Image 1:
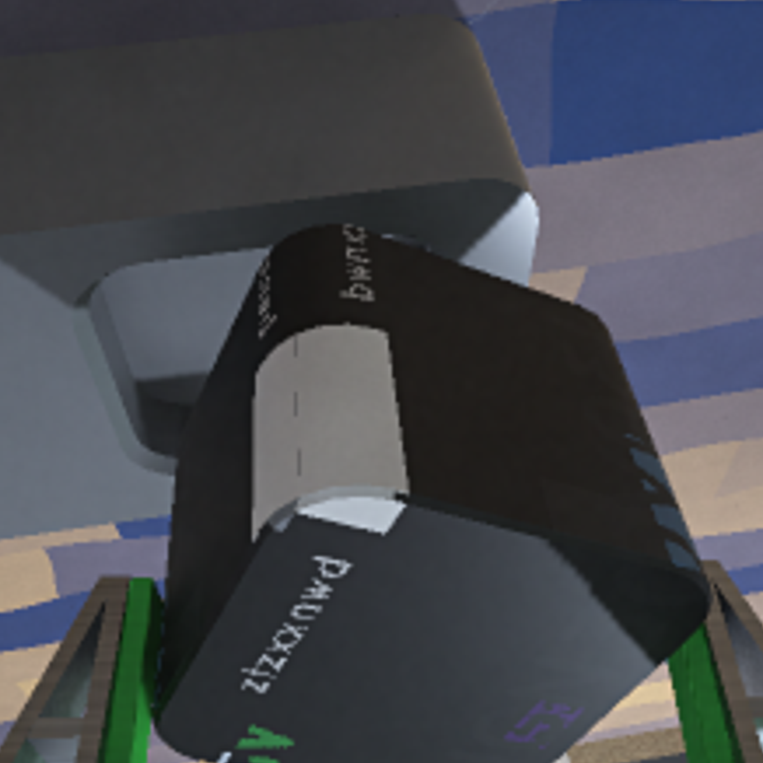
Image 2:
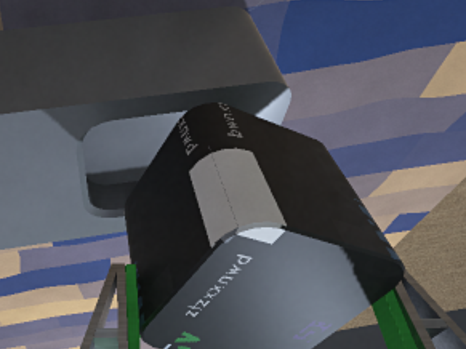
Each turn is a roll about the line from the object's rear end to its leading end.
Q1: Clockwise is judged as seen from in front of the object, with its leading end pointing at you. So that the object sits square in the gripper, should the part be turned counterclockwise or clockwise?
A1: clockwise
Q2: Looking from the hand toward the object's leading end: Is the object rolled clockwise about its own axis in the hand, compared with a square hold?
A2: yes
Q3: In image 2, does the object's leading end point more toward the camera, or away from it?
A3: away
